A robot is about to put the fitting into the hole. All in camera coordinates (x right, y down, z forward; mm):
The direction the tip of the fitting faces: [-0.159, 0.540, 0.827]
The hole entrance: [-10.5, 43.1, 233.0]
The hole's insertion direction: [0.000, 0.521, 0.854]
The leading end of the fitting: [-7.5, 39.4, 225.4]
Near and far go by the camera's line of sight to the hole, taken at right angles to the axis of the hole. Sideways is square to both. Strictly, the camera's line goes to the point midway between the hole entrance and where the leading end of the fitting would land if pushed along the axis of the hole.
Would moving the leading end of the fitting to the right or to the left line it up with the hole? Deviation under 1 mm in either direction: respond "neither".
left

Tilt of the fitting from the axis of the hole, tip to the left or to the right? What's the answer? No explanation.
left

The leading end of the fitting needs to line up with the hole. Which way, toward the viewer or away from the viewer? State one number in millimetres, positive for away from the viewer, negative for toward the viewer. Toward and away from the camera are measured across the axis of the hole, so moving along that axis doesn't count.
1

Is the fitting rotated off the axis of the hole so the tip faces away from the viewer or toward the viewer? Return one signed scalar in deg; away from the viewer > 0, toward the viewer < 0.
-1
